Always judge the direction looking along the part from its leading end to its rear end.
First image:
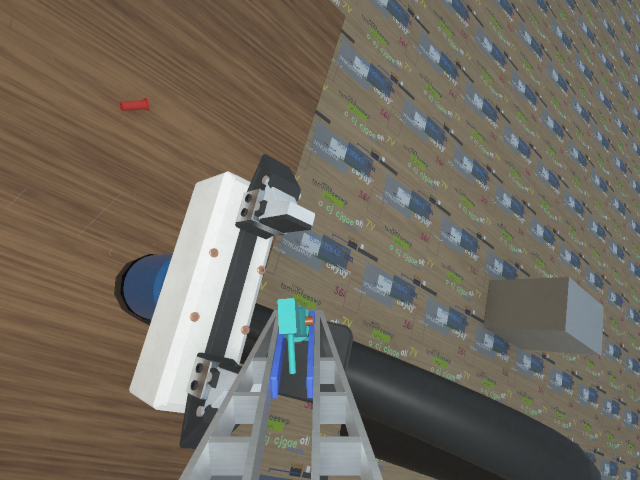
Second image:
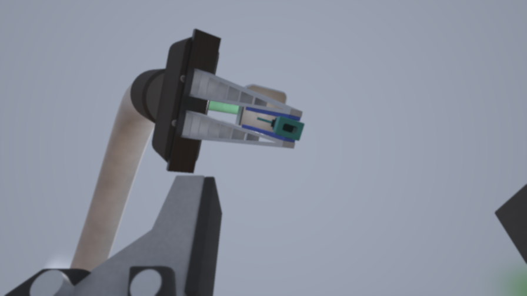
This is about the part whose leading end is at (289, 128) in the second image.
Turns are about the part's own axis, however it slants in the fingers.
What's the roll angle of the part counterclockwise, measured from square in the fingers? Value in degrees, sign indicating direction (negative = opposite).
-4
